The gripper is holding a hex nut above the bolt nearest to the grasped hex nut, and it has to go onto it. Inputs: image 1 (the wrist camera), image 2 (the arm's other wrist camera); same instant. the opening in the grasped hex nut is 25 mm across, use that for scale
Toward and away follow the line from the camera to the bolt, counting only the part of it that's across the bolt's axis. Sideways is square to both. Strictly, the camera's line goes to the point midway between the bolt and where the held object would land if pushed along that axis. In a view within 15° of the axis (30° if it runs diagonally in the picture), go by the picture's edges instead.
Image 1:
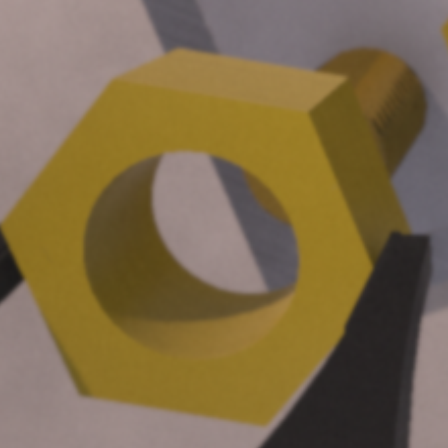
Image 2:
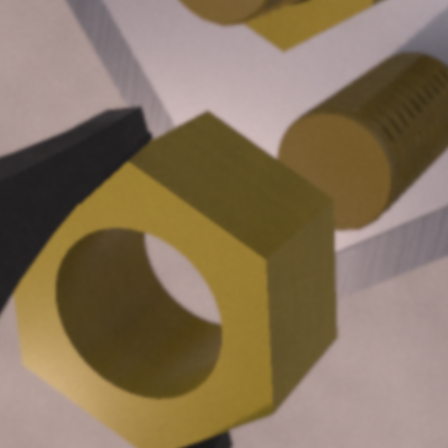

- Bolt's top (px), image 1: x=312, y=163
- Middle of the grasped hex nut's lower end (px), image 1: x=246, y=203
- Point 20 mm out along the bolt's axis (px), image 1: x=276, y=201
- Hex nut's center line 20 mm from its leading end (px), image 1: x=192, y=256
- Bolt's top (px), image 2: x=333, y=172
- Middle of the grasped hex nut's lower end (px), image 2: x=218, y=250
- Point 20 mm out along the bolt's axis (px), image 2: x=281, y=215
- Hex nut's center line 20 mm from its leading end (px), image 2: x=138, y=314
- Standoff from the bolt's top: 33.2 mm
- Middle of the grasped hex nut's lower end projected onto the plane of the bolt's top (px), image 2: x=314, y=173
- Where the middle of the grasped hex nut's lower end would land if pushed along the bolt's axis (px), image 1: x=311, y=140
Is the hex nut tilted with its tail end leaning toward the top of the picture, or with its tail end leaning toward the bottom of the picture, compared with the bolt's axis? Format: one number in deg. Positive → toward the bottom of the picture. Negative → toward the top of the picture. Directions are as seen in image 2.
0
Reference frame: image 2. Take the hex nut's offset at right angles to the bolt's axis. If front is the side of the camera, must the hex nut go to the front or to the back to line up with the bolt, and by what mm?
To the front, 3.2 mm.
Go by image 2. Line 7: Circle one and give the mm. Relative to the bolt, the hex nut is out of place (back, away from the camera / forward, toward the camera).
Back, away from the camera, 3.2 mm
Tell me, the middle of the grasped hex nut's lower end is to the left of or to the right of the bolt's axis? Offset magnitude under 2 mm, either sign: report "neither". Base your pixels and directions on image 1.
neither
